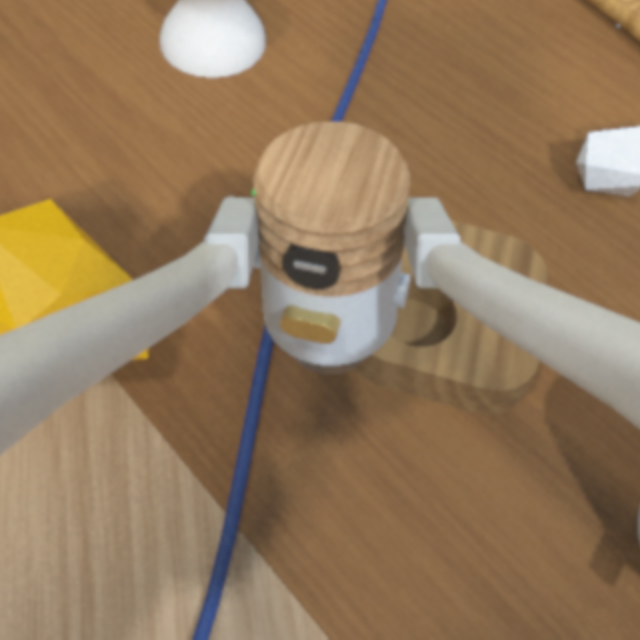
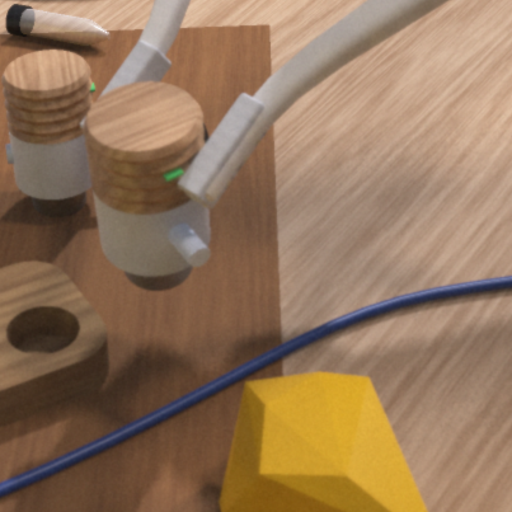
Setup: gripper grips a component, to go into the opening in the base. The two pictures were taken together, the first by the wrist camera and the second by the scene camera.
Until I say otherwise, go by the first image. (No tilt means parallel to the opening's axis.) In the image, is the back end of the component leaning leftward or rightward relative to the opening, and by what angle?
Leftward, 5.3°
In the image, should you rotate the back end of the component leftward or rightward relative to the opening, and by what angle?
Rightward, 5.3°
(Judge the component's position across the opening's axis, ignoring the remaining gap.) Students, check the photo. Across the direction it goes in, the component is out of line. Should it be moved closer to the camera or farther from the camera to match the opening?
Farther
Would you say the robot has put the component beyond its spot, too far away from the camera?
No
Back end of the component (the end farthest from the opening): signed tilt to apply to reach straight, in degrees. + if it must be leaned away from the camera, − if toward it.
-5.5°
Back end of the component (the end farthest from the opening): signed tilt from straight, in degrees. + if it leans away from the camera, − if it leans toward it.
5.5°
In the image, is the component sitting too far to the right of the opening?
No
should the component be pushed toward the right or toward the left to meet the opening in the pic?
toward the right
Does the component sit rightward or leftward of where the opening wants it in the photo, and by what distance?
Leftward, 16 mm
